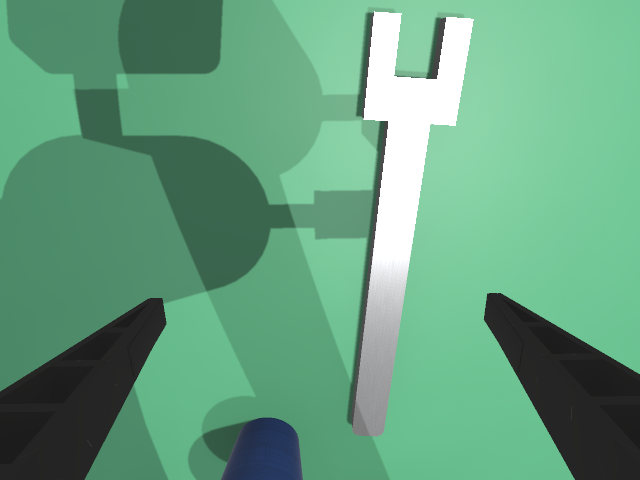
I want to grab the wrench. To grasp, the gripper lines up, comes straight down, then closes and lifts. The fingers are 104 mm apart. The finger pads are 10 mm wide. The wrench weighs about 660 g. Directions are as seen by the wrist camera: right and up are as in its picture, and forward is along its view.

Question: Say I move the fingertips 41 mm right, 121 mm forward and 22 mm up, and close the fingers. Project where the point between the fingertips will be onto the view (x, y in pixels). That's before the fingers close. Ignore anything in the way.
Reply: (391, 239)

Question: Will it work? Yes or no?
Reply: Yes

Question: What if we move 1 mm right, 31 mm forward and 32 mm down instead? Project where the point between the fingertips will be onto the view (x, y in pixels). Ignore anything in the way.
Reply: (326, 378)

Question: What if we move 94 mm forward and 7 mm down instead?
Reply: (322, 295)
